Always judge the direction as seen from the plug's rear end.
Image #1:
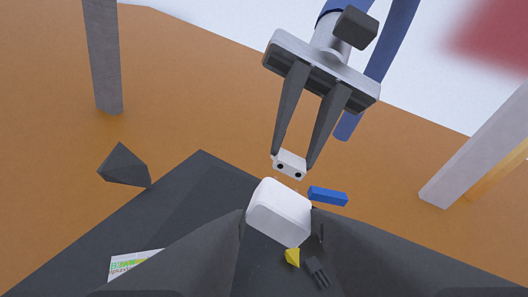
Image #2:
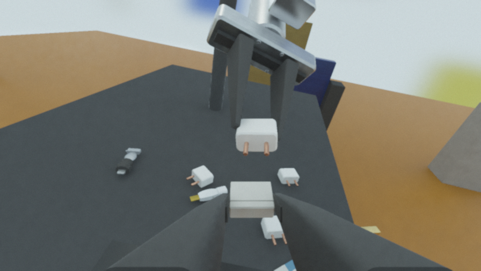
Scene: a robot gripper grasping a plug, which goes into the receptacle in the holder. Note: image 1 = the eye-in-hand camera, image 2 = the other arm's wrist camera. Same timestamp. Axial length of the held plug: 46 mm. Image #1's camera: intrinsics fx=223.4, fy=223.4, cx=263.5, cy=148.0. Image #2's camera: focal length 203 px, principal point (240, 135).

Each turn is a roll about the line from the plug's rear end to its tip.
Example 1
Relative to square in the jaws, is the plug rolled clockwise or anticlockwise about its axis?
clockwise

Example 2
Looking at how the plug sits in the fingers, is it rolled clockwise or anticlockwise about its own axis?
clockwise
